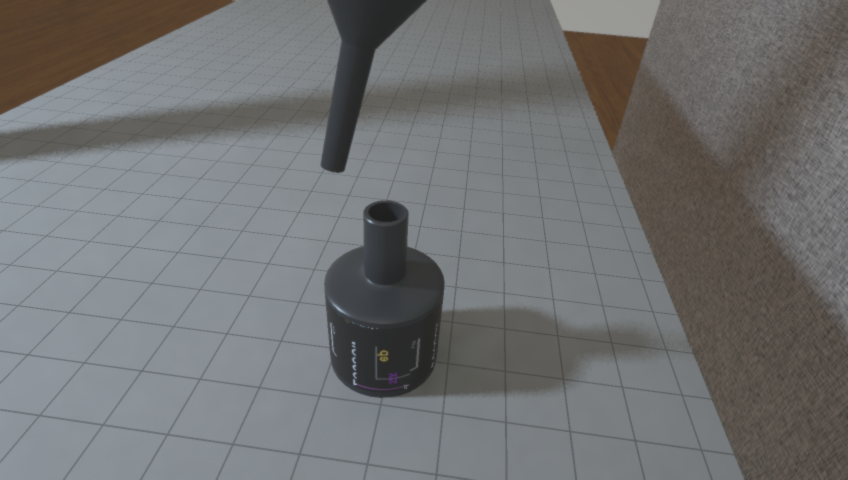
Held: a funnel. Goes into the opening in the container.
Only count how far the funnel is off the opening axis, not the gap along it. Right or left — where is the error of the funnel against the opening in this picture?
Left
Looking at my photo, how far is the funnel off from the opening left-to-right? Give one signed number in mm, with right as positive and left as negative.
-19.8 mm
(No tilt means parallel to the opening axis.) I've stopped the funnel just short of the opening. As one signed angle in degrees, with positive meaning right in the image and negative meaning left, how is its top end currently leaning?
14°
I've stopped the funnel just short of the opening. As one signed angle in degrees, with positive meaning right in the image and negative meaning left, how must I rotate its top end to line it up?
-14°
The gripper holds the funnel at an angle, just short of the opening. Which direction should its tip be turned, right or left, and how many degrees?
Right, 14 degrees
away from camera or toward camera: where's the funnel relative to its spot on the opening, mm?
toward camera, 4.3 mm
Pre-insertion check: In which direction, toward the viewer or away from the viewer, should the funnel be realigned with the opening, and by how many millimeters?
Away from the viewer, 4.3 mm
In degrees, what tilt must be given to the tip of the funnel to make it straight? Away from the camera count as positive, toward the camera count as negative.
+6°
